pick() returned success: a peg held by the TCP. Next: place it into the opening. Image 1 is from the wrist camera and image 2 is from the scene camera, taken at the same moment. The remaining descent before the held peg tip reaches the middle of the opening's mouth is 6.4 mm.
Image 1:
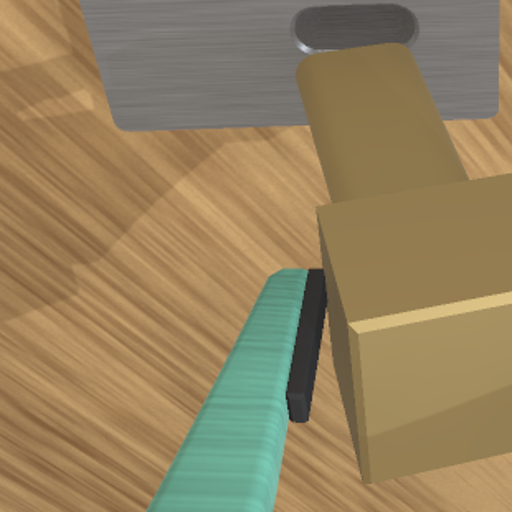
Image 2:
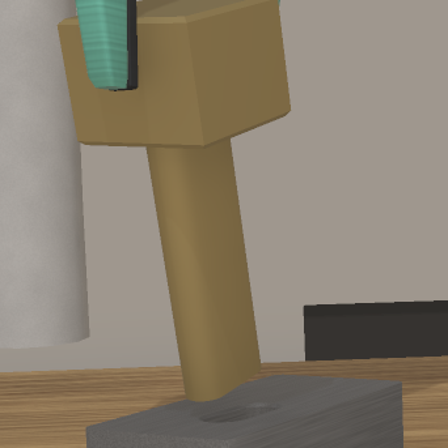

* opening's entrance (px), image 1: (354, 30)
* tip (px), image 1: (355, 69)
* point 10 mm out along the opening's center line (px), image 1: (352, 61)
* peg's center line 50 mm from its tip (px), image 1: (420, 245)
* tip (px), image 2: (224, 381)
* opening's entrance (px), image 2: (241, 412)
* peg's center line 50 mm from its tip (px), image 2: (190, 152)
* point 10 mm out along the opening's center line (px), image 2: (239, 366)
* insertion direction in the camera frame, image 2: [0.02, 0.99, 0.14]
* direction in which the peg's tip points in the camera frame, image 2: [0.09, 0.93, 0.36]
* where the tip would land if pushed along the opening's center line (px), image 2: (225, 411)
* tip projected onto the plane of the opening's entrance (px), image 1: (356, 48)
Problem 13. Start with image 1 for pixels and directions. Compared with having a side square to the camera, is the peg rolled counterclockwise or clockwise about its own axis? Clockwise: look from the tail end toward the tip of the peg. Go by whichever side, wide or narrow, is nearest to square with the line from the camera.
clockwise
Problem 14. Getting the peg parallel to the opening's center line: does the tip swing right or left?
right
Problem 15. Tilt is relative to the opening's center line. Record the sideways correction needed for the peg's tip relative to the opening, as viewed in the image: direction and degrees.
Right, 13°
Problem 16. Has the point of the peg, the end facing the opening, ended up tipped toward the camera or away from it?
Away from it
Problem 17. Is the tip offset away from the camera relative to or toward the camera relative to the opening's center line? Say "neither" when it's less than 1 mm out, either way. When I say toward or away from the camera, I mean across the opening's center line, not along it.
away
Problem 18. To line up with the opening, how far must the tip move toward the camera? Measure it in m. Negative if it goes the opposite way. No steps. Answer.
+0.0040
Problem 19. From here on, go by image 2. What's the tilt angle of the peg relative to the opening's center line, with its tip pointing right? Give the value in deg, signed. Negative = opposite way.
+5
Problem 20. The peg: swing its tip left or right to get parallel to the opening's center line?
left
